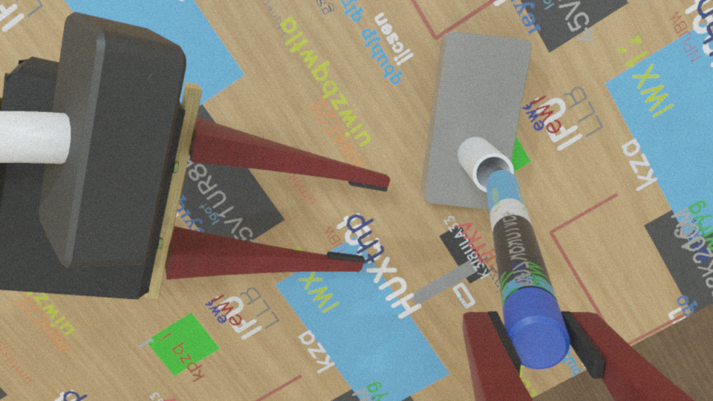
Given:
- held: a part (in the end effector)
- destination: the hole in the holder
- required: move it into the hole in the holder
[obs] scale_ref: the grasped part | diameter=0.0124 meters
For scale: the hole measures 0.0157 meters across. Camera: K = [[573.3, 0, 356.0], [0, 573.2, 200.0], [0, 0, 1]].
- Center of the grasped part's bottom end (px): [497, 167]
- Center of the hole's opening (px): [493, 173]
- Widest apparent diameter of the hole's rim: 35 px
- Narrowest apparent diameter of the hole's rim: 32 px
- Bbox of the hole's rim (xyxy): [476, 156, 510, 189]
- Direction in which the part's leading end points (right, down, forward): [0.18, -0.30, 0.94]
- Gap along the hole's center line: 7.3 mm
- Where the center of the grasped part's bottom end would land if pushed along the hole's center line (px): [494, 163]
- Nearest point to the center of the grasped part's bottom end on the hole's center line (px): [496, 176]
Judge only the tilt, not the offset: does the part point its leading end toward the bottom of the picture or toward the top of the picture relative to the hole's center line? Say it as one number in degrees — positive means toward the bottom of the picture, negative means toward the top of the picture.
-2
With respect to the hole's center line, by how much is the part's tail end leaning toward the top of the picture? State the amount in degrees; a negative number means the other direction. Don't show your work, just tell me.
-2
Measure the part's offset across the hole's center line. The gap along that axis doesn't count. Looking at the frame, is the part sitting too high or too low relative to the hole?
Too high
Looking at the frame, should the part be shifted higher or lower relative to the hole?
Lower
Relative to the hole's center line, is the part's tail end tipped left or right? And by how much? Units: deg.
Left, 9°
